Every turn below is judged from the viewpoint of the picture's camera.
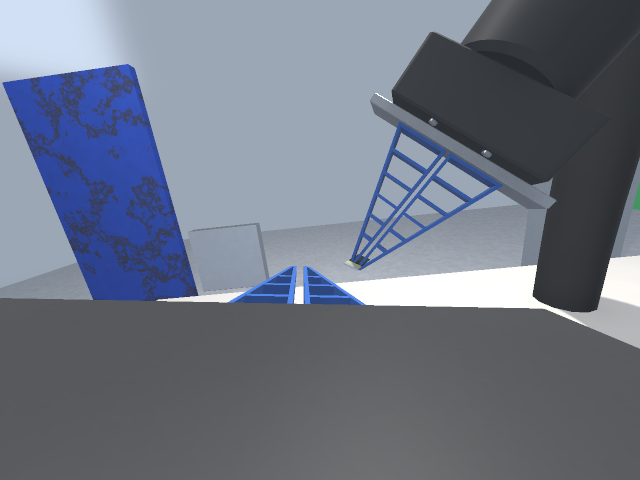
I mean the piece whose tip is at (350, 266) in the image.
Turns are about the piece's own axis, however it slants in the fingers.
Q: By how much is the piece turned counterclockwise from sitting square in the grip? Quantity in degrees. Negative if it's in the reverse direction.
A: 17
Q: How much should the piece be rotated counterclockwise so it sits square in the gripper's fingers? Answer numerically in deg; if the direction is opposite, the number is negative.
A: -17
